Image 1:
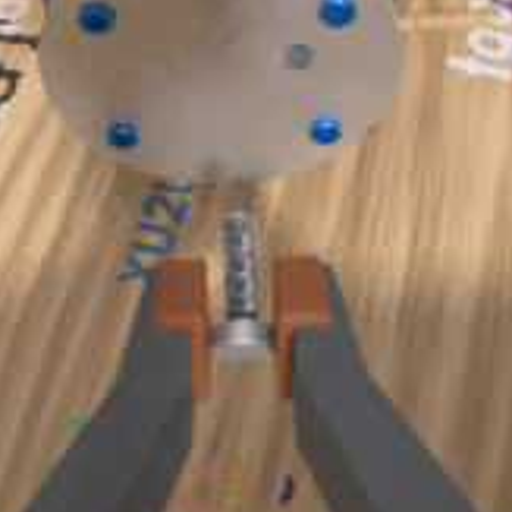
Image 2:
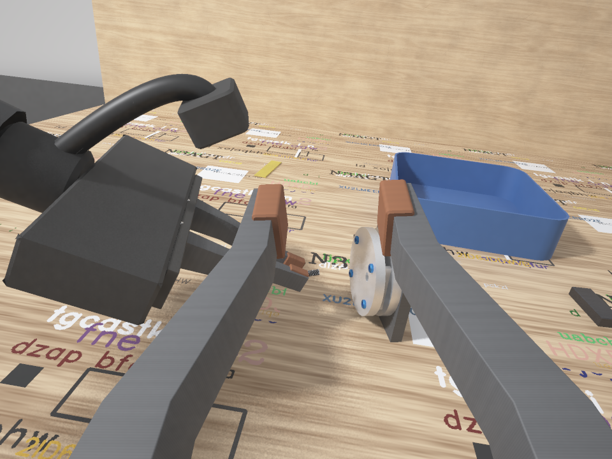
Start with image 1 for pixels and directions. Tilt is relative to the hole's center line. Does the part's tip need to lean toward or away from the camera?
It needs to lean away from the camera.
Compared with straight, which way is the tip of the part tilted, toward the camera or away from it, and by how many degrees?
Toward the camera, 10°
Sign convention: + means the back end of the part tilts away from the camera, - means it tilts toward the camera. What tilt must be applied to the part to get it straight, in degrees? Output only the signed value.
-10
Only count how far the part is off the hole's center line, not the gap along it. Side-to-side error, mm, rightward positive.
-11.0 mm
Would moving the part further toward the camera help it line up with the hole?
Yes
